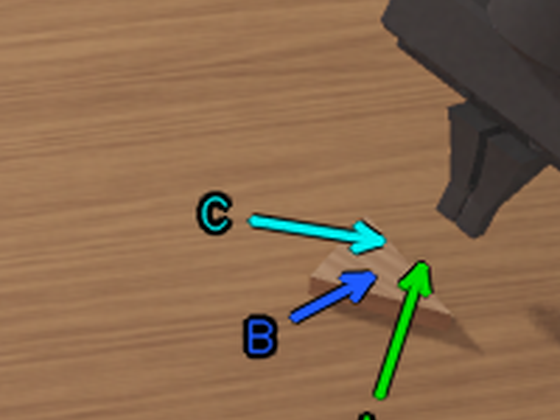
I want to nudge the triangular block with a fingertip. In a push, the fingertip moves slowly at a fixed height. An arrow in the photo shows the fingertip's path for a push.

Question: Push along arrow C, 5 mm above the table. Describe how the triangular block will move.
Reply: It slides, and turns clockwise by about 40° (seen from above).
